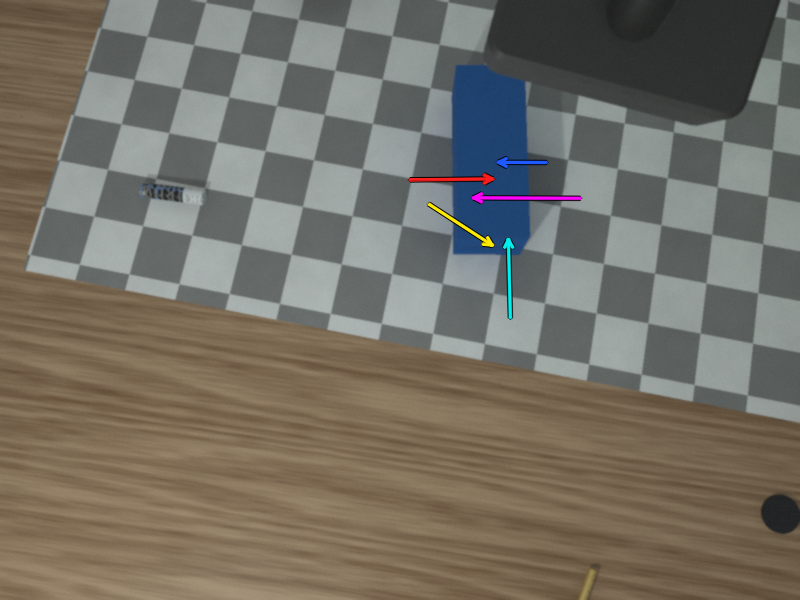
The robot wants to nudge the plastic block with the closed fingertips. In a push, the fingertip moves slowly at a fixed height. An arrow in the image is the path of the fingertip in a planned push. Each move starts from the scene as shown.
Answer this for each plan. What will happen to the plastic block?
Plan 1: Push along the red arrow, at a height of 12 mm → It slides, and turns counterclockwise by about 20° (seen from above).
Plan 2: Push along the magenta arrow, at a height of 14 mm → It slides, and turns clockwise by about 30° (seen from above).
